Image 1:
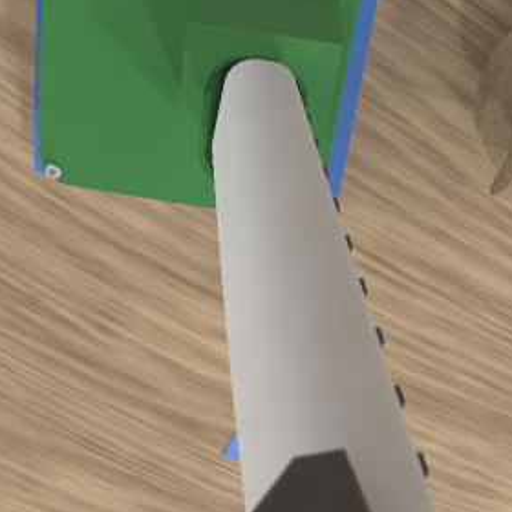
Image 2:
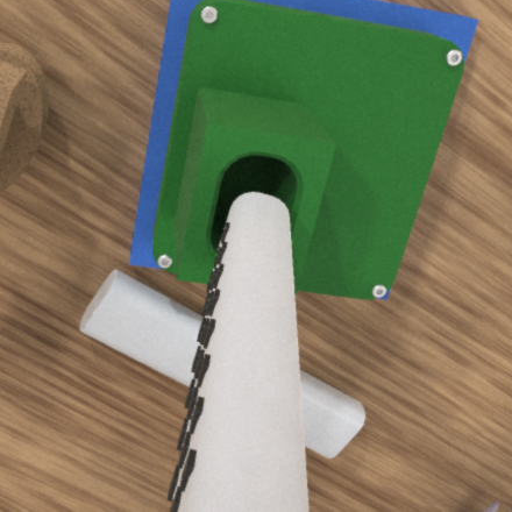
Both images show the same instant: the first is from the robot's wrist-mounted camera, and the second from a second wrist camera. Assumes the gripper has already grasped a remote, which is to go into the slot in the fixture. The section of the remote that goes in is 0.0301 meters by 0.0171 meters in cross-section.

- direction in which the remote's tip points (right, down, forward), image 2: [0.12, -0.36, 0.93]
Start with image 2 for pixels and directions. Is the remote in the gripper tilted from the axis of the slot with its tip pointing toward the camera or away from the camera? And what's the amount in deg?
away, 3.4°
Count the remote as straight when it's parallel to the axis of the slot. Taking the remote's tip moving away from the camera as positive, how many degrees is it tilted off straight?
3.4°
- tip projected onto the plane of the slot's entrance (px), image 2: (249, 231)
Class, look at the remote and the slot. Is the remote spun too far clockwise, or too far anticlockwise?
clockwise
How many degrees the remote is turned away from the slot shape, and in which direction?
4.3° clockwise
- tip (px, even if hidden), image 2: (251, 240)
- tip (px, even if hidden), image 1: (253, 116)
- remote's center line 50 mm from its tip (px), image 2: (245, 335)
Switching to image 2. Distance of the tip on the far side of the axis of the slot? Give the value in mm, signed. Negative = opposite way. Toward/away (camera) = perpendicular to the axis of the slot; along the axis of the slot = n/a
5.0
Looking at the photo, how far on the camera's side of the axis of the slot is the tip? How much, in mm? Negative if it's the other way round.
-5.0
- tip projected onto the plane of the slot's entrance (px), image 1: (255, 106)
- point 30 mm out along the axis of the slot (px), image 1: (240, 188)
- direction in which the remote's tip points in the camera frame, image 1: [-0.18, -0.38, 0.91]
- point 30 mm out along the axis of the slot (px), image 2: (268, 261)
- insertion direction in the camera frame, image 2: [-0.03, -0.38, 0.93]
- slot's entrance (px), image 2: (253, 214)
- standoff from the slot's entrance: 5.8 mm
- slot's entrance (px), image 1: (251, 127)
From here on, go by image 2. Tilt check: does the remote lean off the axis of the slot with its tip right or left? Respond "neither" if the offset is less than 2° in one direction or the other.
right
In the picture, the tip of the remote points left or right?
right
